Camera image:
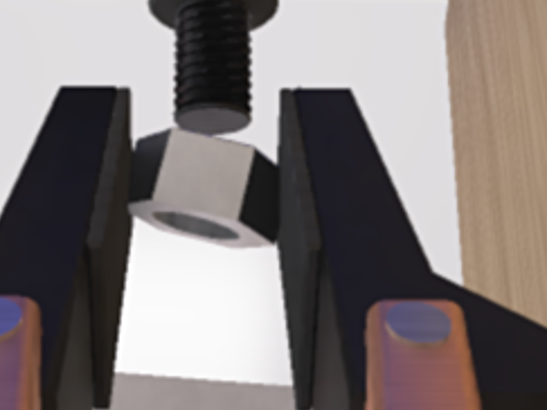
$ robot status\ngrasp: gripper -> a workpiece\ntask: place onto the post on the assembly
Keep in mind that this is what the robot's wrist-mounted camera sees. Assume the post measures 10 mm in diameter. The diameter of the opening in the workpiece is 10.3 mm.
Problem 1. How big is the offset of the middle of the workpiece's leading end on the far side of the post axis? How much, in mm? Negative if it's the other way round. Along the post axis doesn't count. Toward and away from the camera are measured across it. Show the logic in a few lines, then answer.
Leading end at [213, 155], post at [212, 122]
Gap along the axis ≈ 5.5 mm
Pushed straight on, it lands at [213, 111]
Its miss has a component of 10.9 px toward the camera
Scale that way ≈ 3.02 px/mm
Offset = 10.9 / 3.02 = 3.6 mm
=> -3.6

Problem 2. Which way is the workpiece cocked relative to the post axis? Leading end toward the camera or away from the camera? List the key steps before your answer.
If it were straight, the workpiece would be seen about 71° from end-on
It's seen about 75° from end-on
Its back end leans 75 - 71 = 4° away from the camera, so its leading end points toward the camera
=> toward

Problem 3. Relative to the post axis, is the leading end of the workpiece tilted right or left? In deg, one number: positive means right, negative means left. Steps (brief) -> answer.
Leading end at [213, 155]
10 mm back along its center line: [192, 239]
If it were straight, that would be at [213, 240]
The difference has a component of 21.0 px left
At about 8.9 px/mm, that's 21.0 / 8.9 = 2.4 mm
Its back end leans asin(2.4 / 10) = 14° that way, so its leading end points right
=> +14
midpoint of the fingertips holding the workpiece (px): [204, 156]
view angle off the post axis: 69°
